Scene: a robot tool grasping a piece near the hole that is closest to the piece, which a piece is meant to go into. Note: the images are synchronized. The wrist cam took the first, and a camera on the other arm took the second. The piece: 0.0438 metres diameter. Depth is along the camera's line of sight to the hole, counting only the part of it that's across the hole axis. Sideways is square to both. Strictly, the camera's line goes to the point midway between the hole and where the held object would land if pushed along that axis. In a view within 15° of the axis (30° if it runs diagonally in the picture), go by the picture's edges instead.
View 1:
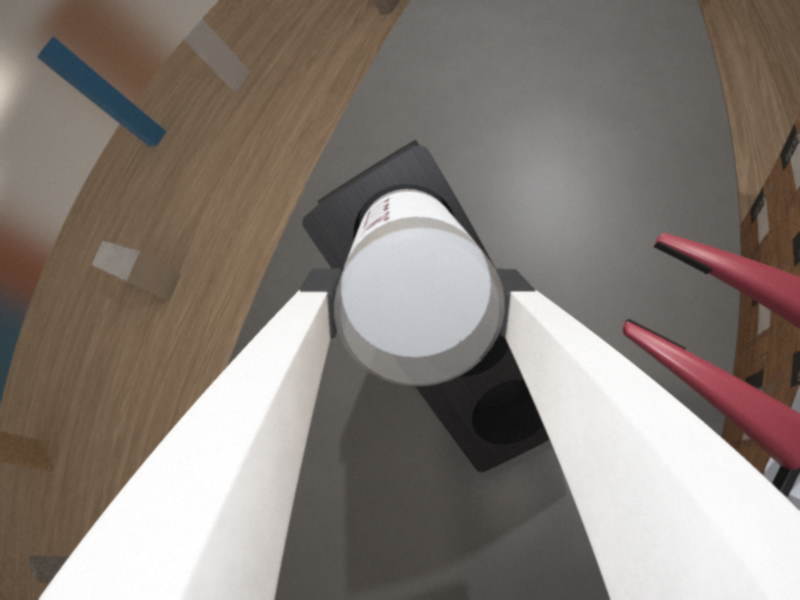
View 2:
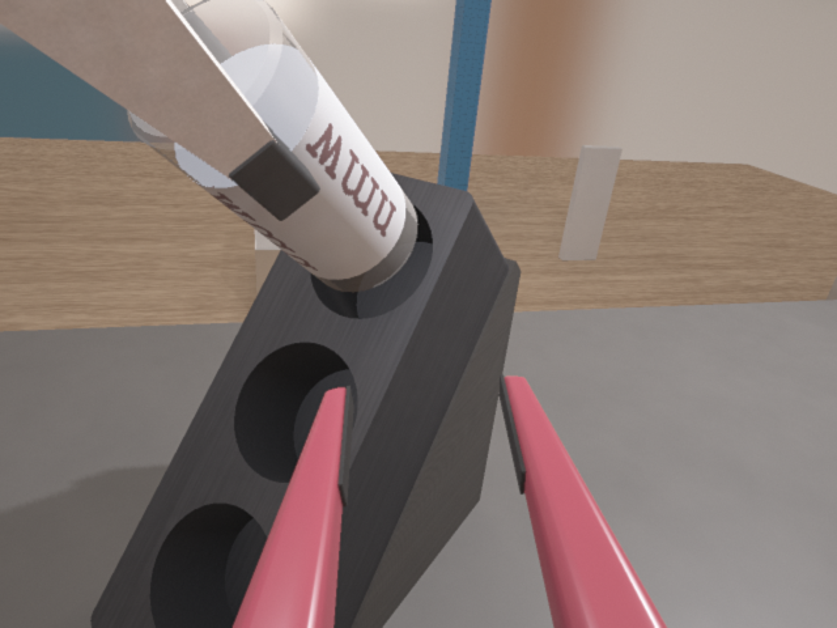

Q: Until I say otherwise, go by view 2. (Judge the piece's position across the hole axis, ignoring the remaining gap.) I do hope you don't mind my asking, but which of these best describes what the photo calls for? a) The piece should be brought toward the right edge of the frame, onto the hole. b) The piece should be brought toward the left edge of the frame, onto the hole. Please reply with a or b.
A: b
